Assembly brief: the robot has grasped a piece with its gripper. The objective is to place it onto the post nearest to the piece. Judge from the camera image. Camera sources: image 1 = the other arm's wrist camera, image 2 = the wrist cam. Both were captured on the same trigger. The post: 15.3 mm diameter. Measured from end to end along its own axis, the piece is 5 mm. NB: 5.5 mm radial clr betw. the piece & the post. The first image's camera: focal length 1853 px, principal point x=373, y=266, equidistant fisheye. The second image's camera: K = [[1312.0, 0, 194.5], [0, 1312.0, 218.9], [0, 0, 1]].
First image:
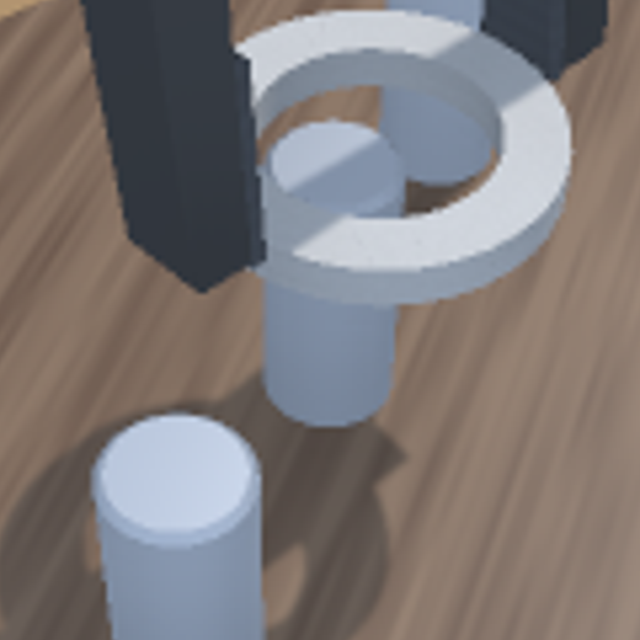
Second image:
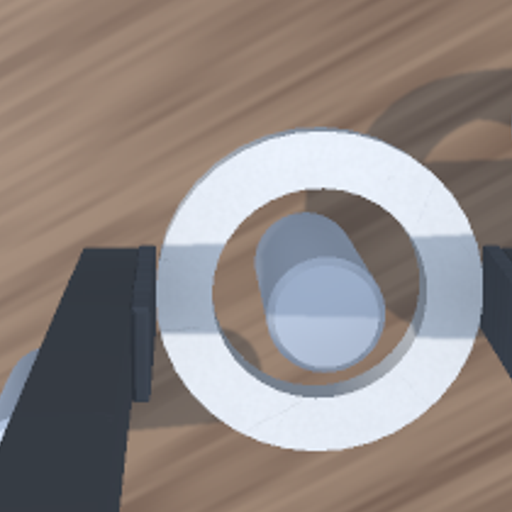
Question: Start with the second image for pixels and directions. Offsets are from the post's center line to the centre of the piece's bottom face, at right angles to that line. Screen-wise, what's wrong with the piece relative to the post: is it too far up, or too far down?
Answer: It's too far up on the screen.
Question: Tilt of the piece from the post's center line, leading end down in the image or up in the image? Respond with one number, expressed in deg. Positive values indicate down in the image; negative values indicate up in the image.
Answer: 0
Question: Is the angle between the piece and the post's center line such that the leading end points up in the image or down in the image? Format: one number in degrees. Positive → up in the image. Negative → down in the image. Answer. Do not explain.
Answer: 0
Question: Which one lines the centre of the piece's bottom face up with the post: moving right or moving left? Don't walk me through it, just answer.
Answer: Right
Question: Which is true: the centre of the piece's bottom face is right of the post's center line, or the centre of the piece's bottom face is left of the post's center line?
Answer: Left
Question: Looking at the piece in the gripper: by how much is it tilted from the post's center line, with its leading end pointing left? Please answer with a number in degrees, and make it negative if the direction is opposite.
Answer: 0
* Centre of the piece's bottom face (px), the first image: x=375, y=167
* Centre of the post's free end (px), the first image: x=334, y=162
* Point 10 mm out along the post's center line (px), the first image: x=336, y=90
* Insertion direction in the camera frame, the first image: [-0.04, 0.70, 0.71]
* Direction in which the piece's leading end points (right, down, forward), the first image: [-0.04, 0.70, 0.72]
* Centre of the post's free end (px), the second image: x=326, y=317
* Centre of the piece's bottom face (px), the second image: x=315, y=285
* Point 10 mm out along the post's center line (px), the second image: x=334, y=337
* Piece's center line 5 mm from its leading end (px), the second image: x=319, y=294
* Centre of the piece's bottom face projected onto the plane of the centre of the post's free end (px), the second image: x=314, y=282
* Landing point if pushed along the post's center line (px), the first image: x=375, y=177
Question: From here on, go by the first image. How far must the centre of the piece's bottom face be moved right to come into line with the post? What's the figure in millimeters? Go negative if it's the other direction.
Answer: -4.3
